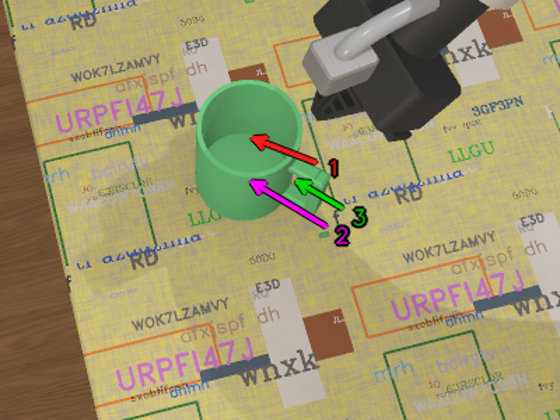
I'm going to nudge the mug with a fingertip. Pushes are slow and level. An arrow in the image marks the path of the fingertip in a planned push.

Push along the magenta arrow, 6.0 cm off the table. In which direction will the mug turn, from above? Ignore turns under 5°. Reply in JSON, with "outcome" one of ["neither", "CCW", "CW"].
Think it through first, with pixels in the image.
The push goes from (325, 225) to (252, 182).
In the image, it goes mostly left.
The center of mass is at (252, 160). Projected to the push's height, it's at (254, 149).
The push's line passes below the center of mass.
Pushing left, below the center of mass, turns it clockwise.
Answer: {"outcome": "CW"}
